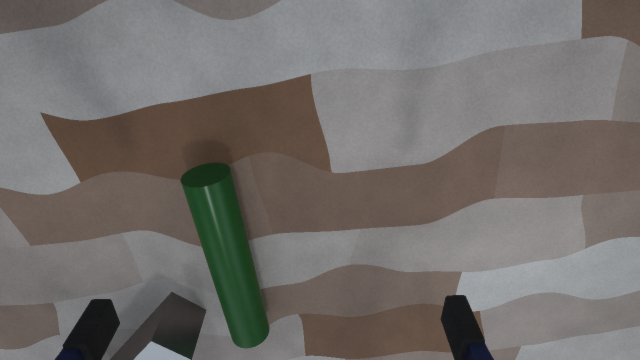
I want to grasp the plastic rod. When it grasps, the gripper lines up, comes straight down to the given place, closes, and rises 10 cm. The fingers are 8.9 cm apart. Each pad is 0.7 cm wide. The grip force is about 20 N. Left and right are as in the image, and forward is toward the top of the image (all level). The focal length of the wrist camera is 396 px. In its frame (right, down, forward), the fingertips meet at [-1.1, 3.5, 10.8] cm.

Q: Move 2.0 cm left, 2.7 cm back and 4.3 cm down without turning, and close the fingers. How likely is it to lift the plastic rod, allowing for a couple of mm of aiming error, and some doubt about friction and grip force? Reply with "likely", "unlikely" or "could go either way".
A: could go either way
